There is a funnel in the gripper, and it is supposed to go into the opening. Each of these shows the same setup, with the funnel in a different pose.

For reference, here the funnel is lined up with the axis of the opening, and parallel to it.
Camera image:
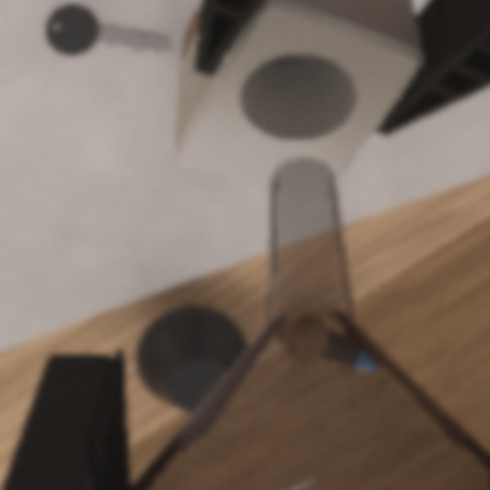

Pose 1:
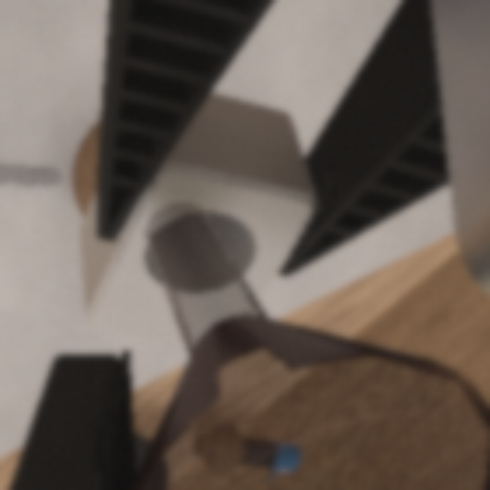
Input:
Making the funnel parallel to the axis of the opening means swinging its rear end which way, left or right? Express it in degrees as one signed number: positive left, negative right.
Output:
+11

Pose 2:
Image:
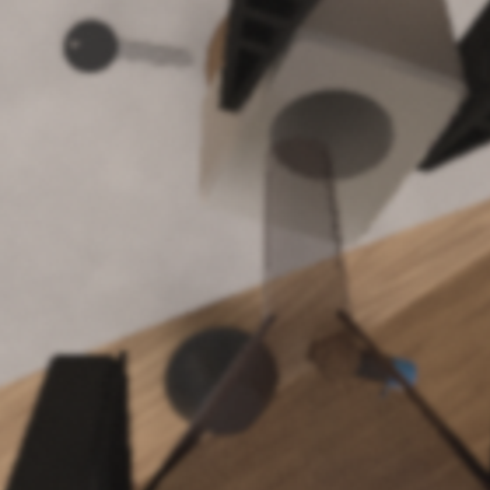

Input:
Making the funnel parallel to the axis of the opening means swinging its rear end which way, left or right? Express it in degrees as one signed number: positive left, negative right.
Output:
0

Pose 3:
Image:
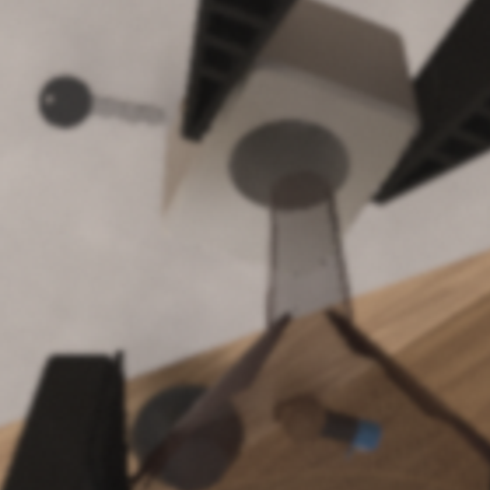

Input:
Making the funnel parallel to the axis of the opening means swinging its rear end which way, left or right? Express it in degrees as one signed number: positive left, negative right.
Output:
0

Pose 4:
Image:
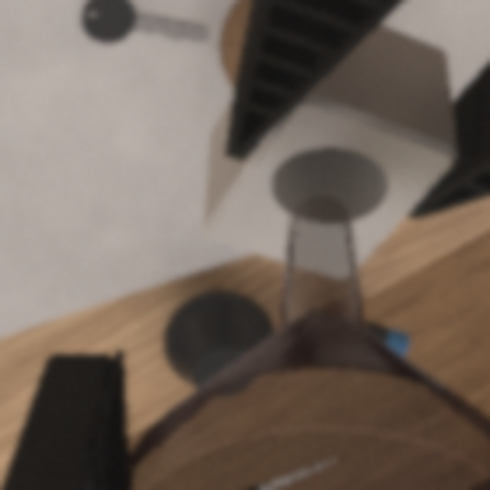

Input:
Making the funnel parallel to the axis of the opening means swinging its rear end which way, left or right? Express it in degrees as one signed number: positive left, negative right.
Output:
+1

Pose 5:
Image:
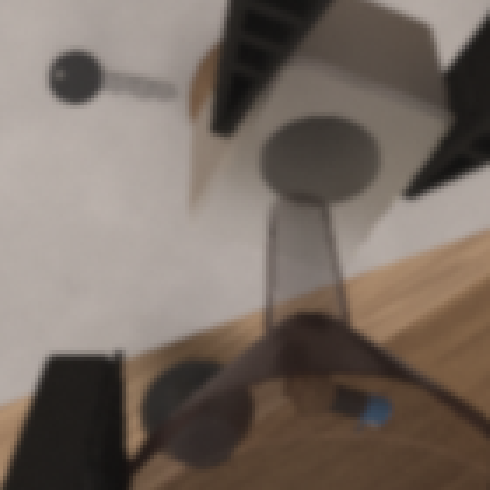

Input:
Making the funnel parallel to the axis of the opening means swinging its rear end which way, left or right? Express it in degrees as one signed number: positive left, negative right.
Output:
+1

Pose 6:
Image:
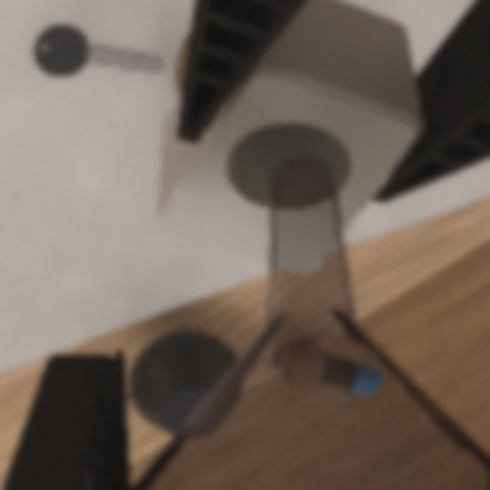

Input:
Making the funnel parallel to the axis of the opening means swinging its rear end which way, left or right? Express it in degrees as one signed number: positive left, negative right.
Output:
0

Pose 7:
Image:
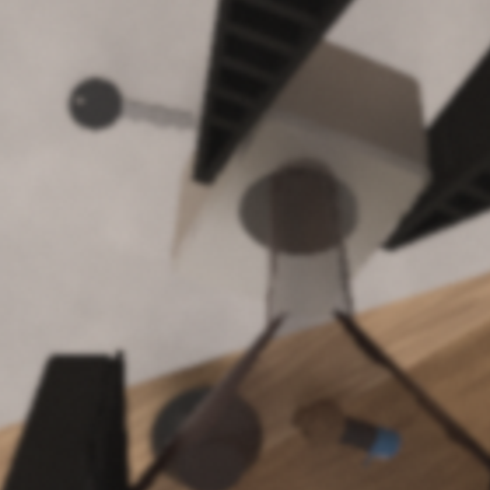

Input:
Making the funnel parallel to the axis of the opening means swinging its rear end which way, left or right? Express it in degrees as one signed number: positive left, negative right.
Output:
+3
